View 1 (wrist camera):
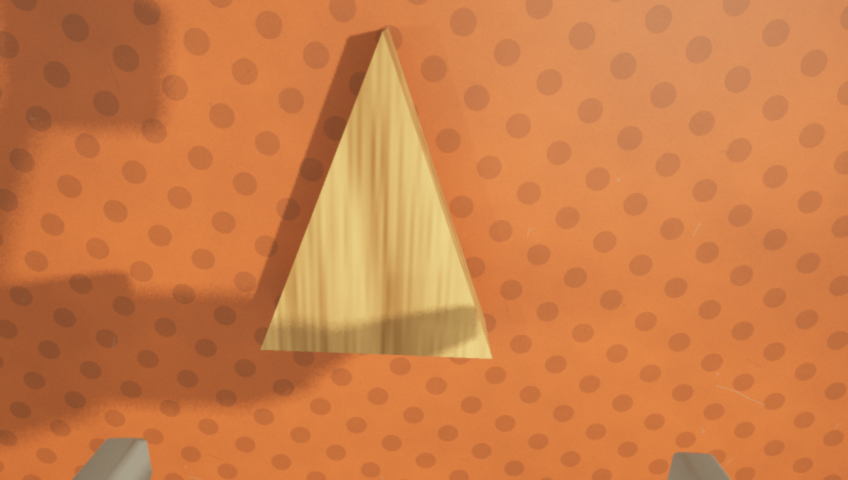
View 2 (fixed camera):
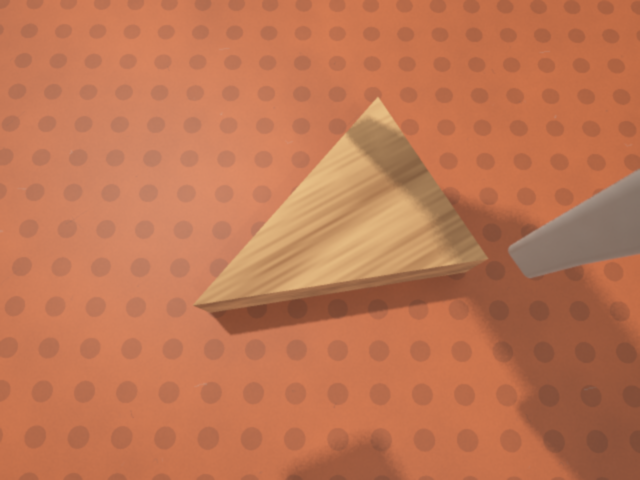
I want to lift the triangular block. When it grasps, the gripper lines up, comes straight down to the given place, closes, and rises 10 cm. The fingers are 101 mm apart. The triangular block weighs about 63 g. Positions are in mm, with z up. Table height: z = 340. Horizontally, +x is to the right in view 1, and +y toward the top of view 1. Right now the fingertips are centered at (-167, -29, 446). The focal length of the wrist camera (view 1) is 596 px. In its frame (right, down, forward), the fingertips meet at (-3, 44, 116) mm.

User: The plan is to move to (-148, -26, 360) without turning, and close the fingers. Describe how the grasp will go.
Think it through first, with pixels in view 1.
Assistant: Open fingertips: (317, 265) and (627, 274)
Their height above the table: 20 mm
Way in: a finger hits the triangular block at (298, 259).
Answer: A finger hits the triangular block on the way in.

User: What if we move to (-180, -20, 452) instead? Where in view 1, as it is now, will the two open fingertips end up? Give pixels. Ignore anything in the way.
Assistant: (52, 444) and (616, 458)
